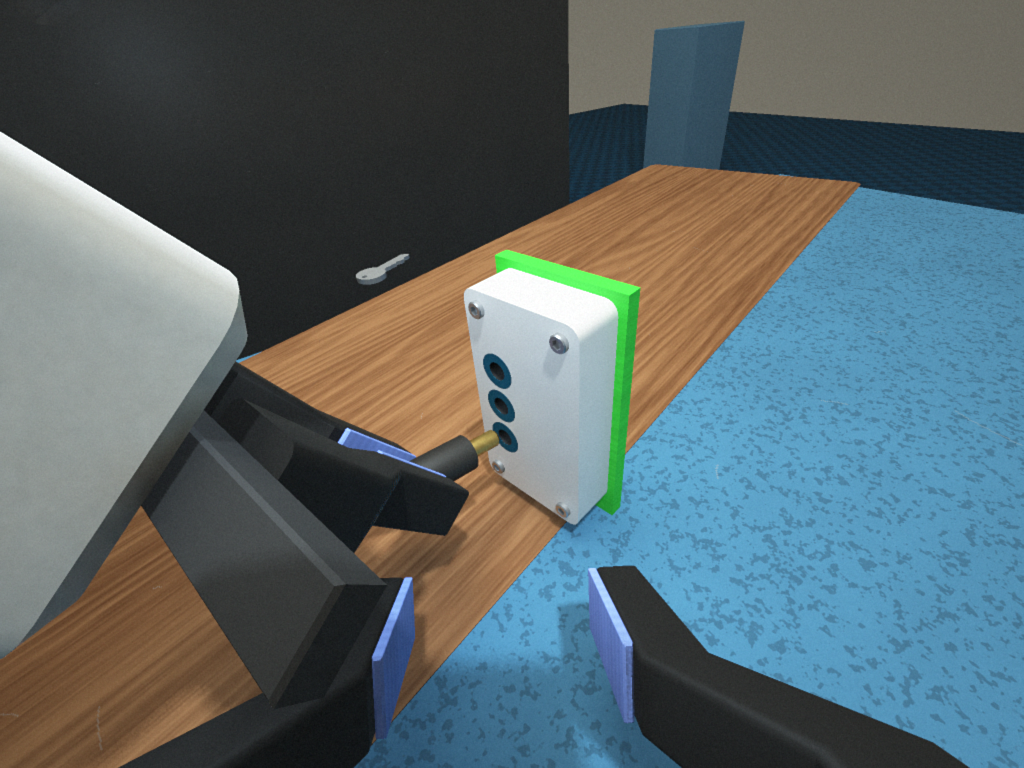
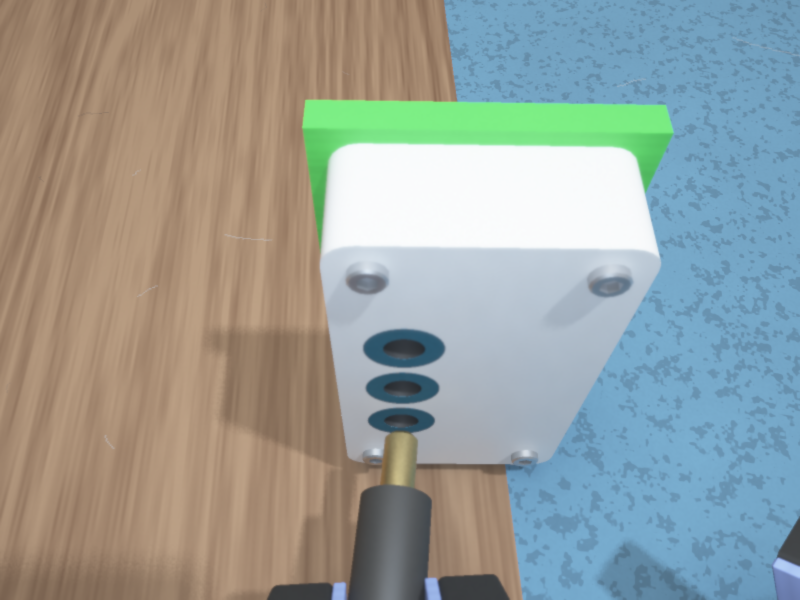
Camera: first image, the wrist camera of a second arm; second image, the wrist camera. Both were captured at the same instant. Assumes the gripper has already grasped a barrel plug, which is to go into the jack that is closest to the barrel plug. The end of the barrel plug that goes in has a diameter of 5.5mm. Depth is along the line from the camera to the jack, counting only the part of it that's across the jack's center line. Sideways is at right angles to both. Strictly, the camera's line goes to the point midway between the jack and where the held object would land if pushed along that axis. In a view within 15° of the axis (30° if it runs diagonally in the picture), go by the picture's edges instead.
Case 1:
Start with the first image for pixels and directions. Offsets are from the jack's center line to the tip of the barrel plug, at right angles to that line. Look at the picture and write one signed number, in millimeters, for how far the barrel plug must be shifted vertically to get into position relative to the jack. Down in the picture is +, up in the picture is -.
+2.0 mm
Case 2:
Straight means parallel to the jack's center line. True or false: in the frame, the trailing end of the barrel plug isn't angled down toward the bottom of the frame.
True
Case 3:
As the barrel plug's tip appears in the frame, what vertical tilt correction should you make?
Tip tilted up
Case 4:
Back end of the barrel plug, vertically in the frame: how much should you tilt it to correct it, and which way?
8°, down
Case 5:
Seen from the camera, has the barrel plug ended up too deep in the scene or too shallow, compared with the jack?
Too shallow
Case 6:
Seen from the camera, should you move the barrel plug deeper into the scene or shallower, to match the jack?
Deeper
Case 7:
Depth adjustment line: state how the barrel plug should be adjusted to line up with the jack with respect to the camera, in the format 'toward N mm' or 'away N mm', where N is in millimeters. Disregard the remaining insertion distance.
away 2.5 mm
